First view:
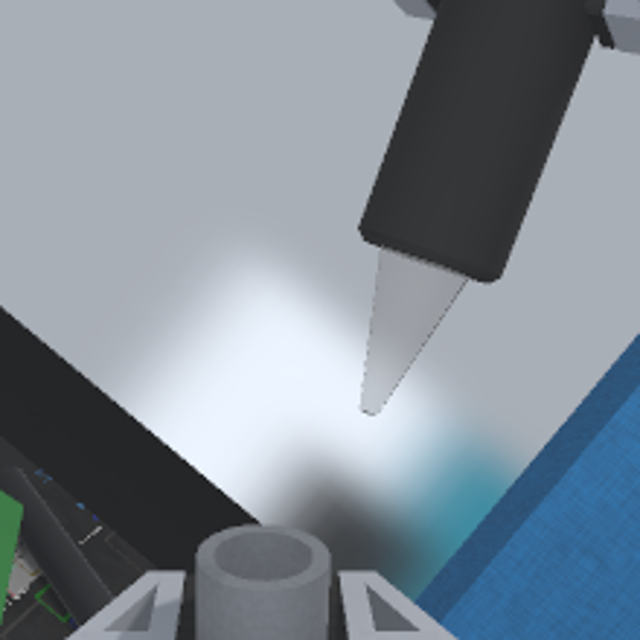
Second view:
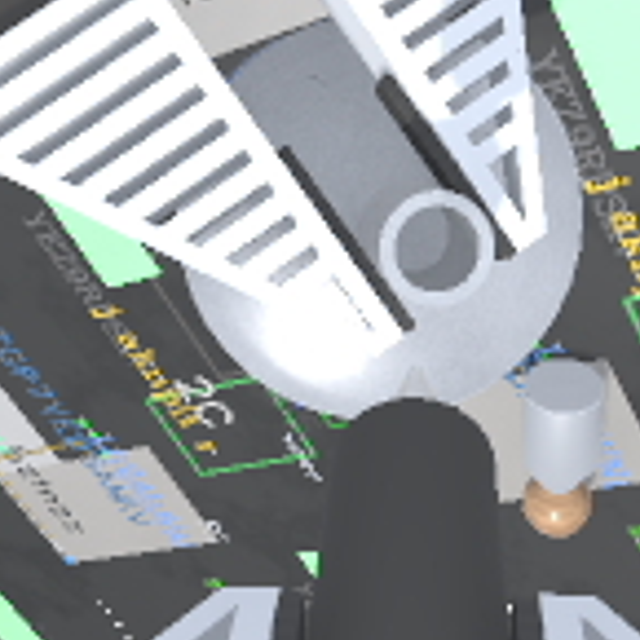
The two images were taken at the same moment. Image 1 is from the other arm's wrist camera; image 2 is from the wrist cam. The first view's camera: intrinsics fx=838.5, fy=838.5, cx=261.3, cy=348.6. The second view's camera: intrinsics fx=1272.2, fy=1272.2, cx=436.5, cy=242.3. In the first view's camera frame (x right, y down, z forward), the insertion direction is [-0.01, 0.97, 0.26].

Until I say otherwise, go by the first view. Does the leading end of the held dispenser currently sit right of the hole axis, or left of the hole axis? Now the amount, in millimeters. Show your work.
Leading end at (368, 412), hole at (263, 555)
Gap along the axis ≈ 14.1 mm
Pushed straight in, it lands at (362, 524)
Its miss has a component of 98.0 px right
Scale that way ≈ 8.74 px/mm
Offset = 98.0 / 8.74 = 11.2 mm
So: Right, 11.2 mm
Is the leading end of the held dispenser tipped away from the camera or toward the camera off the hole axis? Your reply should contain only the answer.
Toward
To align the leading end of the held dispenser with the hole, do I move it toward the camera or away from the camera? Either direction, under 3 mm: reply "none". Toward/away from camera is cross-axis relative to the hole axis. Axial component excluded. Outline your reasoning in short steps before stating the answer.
The first view: leading end at (368, 412), hole at (263, 555)
The second view: leading end at (415, 376), hole at (437, 249)
Let g be the gap along the axis, d the offset away from the first view's camera, and s the offset to the right in the first view
s ≈ 11.2 mm
In the first view it looks 16.0 mm out along the axis: 0.88 g + 0.48 d - 0.03 s = 16.0
In the second view it looks 5.1 mm out along the axis: 0.24 g + 0.85 d - 0.48 s = 5.1
Solving: g = 14.0 mm, d = 8.4 mm
So: Toward
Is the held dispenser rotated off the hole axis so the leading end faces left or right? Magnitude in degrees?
Left, 18°
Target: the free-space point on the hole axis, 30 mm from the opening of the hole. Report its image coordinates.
(267, 287)
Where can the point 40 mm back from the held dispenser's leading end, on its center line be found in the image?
(496, 73)
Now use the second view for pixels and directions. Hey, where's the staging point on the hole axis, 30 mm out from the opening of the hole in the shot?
(497, 283)
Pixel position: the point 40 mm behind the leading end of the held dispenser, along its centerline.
(409, 603)
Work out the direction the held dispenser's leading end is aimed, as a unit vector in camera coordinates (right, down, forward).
[0.00, -0.39, 0.92]
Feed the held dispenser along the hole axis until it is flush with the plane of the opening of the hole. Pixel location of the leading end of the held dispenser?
(394, 352)
